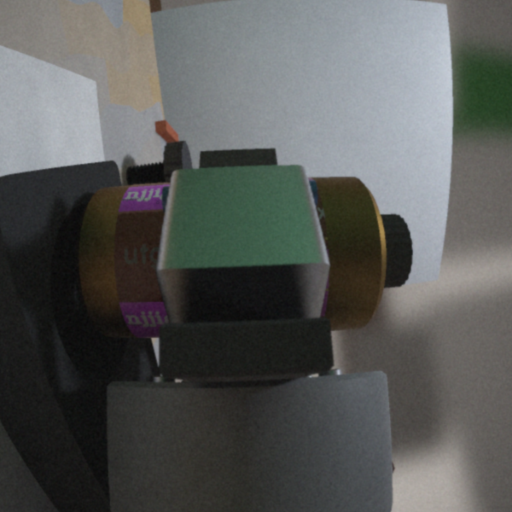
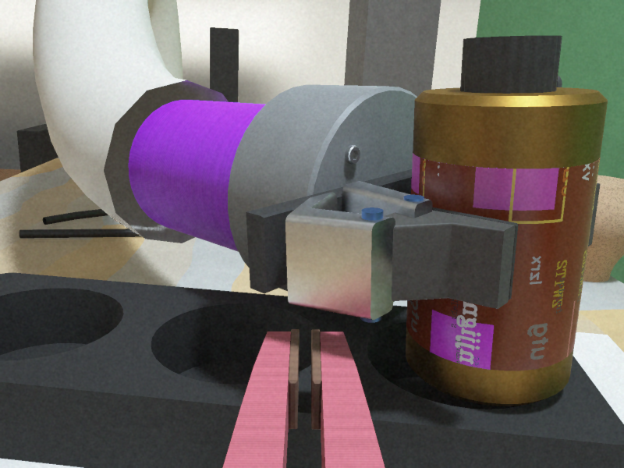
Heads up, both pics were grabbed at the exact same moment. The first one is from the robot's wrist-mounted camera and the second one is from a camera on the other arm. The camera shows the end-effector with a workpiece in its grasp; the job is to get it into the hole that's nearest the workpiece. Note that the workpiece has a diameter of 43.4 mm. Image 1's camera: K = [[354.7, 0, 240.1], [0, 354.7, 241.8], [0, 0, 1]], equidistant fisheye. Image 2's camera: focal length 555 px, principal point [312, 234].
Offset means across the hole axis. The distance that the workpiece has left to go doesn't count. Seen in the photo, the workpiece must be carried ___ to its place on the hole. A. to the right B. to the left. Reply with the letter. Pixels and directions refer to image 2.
B

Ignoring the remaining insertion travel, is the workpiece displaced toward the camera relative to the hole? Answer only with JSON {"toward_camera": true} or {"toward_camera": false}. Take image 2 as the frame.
{"toward_camera": true}

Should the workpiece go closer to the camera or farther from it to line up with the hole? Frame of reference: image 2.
Farther

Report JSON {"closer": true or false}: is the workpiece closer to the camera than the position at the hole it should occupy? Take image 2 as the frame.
{"closer": true}

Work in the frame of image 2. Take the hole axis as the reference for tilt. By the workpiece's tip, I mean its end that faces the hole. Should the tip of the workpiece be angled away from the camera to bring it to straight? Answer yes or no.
no

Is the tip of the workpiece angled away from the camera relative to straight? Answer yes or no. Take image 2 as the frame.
yes

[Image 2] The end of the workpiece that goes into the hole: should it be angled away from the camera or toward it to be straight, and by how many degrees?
Toward the camera, 2.4°

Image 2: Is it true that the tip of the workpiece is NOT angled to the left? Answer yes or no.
yes
